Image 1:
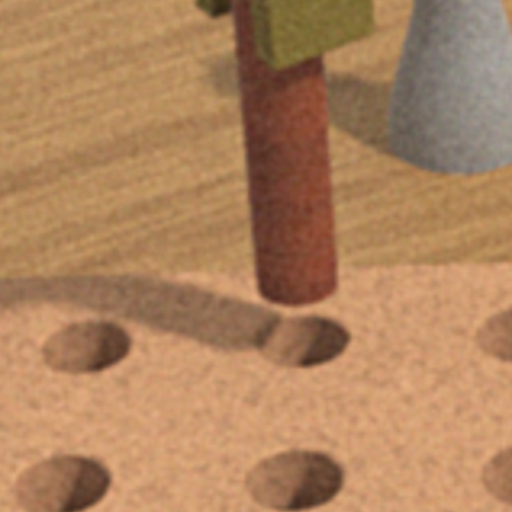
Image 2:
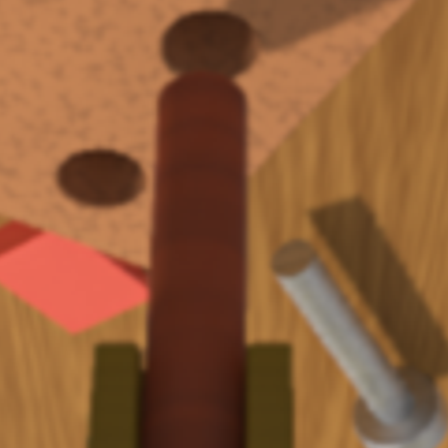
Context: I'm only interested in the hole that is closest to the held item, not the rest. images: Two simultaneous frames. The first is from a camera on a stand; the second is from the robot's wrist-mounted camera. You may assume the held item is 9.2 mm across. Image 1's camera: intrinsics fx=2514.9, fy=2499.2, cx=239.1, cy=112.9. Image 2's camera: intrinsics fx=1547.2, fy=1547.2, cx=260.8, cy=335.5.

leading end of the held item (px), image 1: x=297, y=283
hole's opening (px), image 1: x=301, y=338
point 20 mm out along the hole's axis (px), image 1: x=290, y=190
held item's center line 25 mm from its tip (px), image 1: x=282, y=89
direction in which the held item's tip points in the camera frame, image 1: [0.07, 0.86, 0.51]
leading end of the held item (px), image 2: x=202, y=104
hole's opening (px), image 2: x=210, y=48
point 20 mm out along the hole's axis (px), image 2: x=207, y=195
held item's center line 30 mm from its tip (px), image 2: x=196, y=348
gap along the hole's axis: 8.2 mm
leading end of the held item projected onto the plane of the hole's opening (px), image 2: x=204, y=46
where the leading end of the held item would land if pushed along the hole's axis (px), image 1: x=301, y=342
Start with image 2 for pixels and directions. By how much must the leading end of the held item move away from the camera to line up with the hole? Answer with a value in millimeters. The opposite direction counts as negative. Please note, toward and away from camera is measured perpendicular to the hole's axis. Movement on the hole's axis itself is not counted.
0.3
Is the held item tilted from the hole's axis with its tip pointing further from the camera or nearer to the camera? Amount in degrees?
0 degrees
